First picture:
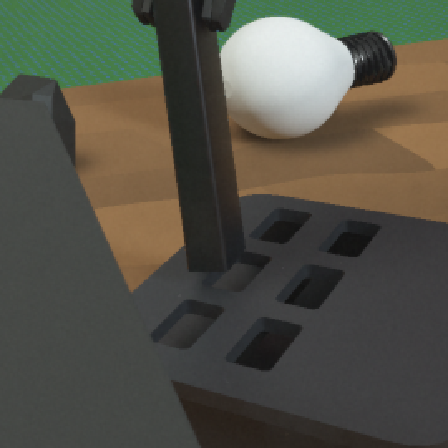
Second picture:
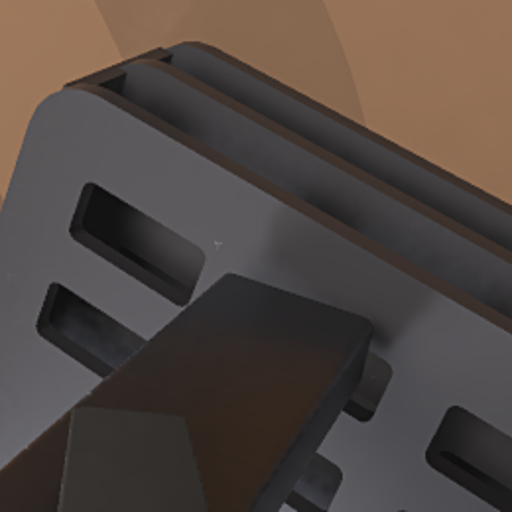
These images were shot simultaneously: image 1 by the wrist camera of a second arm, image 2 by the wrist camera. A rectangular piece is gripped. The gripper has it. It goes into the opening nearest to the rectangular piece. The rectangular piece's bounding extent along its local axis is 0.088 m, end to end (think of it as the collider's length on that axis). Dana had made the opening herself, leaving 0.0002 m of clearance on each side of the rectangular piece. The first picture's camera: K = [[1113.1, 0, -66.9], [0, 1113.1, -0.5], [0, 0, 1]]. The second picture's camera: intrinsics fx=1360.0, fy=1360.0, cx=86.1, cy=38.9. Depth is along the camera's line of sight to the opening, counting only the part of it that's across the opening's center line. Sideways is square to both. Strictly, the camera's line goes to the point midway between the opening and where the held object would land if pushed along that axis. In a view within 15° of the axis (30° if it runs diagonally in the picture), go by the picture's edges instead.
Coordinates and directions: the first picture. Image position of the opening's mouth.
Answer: [237, 270]
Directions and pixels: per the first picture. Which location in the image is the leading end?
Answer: [217, 258]
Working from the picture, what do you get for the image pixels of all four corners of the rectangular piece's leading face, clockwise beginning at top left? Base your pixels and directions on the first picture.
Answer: [207, 246], [246, 246], [227, 272], [186, 272]
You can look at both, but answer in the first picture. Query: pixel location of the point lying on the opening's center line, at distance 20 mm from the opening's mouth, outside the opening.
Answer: [235, 204]
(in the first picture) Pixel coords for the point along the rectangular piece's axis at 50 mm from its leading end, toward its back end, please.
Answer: [194, 83]
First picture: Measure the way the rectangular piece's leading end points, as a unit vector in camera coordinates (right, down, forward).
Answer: [0.14, 0.99, 0.03]
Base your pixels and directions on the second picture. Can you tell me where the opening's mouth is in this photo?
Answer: [311, 353]
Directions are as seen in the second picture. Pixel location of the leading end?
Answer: [289, 329]
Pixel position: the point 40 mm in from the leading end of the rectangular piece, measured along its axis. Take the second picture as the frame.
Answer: [207, 424]
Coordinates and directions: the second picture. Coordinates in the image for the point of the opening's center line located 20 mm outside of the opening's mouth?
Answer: [256, 406]
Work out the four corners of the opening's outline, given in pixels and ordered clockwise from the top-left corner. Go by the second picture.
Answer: [256, 282], [396, 367], [367, 427], [232, 340]
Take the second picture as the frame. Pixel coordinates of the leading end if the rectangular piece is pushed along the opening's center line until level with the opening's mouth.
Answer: [300, 319]
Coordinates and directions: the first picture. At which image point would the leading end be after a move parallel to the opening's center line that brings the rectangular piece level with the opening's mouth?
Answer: [218, 272]
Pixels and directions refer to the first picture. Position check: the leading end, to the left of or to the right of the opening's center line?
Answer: left
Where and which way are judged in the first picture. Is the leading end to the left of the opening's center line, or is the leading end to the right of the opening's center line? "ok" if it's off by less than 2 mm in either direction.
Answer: left
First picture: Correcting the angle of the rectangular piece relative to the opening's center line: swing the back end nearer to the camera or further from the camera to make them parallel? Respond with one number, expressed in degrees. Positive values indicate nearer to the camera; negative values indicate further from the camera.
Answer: 9
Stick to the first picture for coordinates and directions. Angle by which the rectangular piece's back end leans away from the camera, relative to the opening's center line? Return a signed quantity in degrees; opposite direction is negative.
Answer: 9
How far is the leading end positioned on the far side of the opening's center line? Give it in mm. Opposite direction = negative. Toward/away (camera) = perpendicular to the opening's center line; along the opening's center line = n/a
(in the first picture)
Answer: -2
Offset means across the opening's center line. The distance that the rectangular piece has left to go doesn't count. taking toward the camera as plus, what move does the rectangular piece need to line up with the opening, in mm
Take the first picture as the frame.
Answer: -2 mm
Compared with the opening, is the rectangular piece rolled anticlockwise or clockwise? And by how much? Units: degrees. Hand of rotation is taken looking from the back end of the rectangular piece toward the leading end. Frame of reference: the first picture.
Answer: anticlockwise, 11 degrees
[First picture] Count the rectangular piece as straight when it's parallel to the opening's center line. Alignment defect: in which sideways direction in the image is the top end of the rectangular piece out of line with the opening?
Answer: Left
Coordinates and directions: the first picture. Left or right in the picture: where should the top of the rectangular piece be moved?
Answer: Right
